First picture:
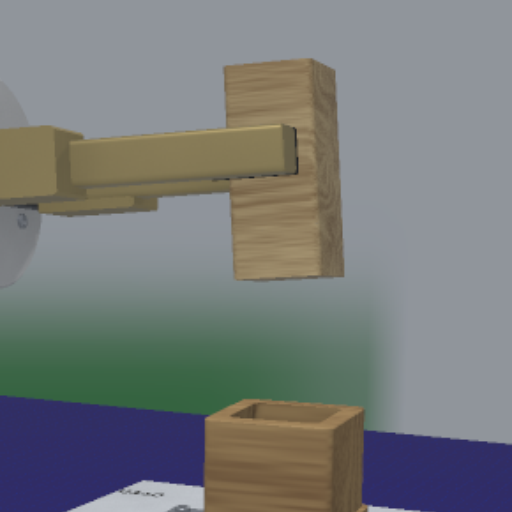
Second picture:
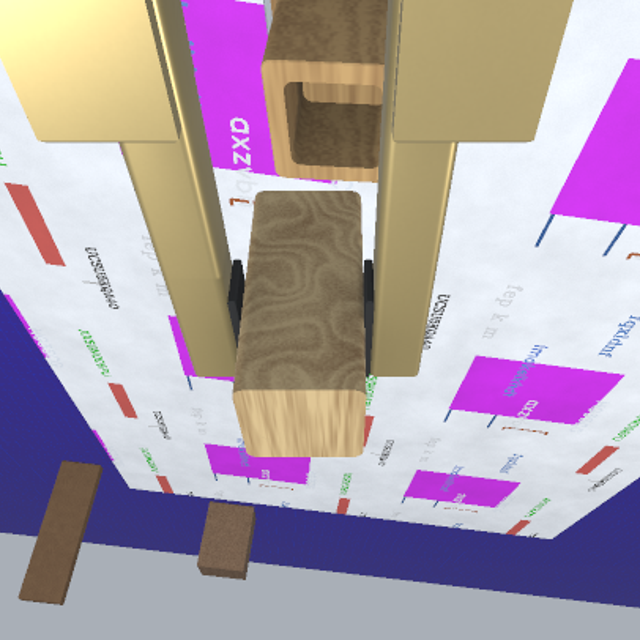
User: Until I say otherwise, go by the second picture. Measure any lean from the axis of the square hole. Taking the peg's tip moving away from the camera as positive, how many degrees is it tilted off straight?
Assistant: 7°
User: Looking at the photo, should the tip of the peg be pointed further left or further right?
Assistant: It should be pointed further right.
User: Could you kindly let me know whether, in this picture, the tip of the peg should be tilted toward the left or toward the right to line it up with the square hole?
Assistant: The tip should be tilted toward the right.
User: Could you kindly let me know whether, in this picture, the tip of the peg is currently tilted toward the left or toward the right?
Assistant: The tip is tilted toward the left.
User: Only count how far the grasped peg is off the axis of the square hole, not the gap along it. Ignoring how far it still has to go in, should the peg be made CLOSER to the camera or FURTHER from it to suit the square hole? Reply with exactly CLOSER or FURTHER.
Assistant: CLOSER
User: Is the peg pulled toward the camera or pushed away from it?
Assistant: pushed
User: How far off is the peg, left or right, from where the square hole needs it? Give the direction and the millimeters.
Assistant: 2.3 mm left
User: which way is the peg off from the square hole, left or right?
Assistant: left
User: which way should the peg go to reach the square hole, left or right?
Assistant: right
